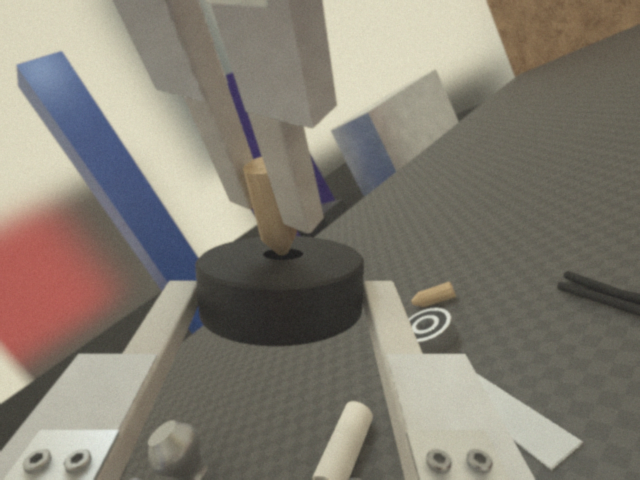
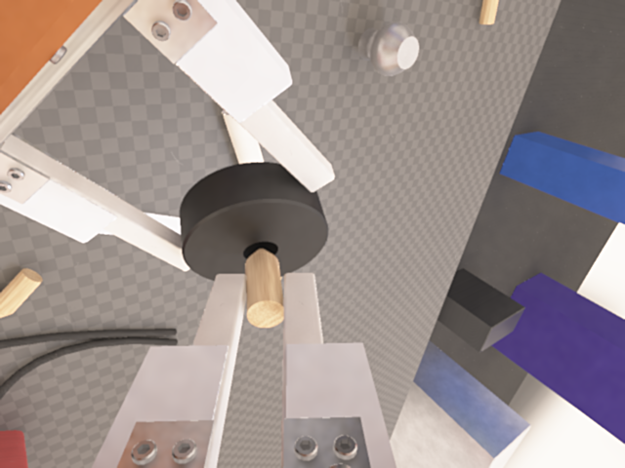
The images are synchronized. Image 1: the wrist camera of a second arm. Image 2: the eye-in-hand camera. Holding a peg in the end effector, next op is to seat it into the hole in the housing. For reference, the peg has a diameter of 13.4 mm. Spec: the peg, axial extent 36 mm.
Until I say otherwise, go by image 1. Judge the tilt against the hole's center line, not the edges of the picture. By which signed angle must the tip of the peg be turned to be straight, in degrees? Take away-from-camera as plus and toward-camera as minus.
-19°
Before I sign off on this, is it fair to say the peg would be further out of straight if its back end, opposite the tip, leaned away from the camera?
No
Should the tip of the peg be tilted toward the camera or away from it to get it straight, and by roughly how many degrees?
Toward the camera, 19°
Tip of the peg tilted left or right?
Right
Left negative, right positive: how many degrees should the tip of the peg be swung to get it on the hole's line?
-9°
